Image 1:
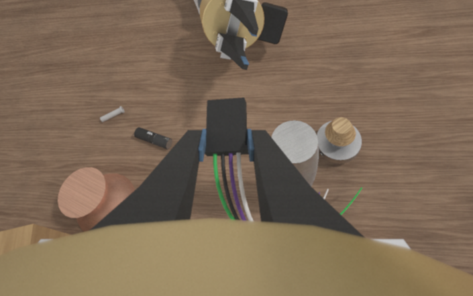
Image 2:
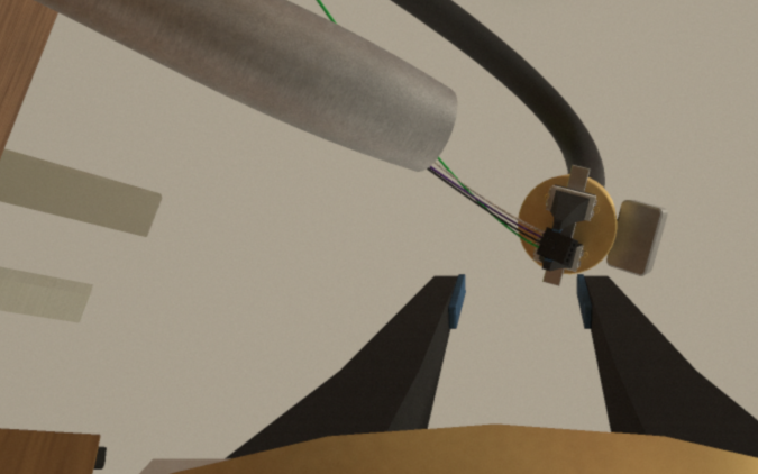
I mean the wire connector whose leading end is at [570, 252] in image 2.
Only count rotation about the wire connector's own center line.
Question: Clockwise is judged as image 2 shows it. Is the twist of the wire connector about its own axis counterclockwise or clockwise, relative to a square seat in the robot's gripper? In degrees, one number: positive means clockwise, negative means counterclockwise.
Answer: +11
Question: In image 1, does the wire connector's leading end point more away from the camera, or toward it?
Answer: away
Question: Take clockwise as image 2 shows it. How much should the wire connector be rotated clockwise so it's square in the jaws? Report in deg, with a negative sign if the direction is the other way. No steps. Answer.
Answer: -11
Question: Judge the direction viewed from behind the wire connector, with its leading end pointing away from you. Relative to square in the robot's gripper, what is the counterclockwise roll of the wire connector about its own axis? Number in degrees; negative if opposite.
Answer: +11
